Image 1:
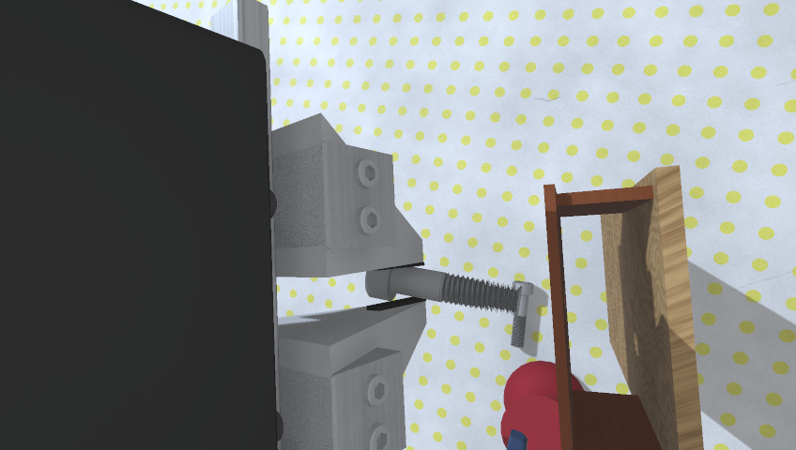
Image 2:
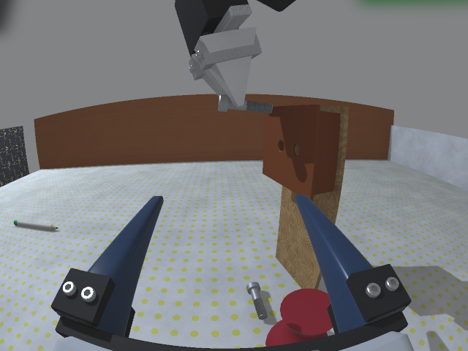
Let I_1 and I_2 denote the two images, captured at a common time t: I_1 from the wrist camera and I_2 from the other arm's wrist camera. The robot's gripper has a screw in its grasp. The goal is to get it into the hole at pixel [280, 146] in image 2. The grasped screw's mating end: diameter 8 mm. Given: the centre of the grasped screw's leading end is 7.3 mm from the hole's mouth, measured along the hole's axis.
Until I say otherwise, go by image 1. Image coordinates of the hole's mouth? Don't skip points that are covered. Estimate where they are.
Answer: (555, 297)
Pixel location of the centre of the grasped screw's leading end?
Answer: (520, 301)
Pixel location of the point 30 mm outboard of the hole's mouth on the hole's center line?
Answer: (458, 297)
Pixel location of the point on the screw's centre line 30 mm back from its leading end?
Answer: (404, 280)
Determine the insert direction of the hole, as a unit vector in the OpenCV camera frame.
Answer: [0.92, -0.06, -0.38]
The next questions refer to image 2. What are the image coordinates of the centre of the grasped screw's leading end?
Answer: (271, 108)
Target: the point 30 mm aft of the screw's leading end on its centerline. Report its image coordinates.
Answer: (231, 103)
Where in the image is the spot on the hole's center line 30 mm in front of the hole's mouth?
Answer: (244, 147)
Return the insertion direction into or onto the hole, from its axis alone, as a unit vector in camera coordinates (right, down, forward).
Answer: [0.95, -0.09, 0.30]
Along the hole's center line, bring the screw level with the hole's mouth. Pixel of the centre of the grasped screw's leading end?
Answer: (279, 108)
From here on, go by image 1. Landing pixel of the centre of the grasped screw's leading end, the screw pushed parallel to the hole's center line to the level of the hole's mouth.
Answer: (551, 301)
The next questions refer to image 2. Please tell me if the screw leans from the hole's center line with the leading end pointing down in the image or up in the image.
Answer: Down
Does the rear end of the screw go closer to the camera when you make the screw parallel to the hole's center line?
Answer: Yes
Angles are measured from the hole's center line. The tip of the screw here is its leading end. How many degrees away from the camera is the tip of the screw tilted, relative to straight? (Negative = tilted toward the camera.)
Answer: -11°
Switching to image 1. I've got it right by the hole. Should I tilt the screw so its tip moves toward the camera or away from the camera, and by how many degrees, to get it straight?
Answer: Tip toward the camera, 7°
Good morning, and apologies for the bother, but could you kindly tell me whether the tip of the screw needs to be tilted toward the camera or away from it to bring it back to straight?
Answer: Toward
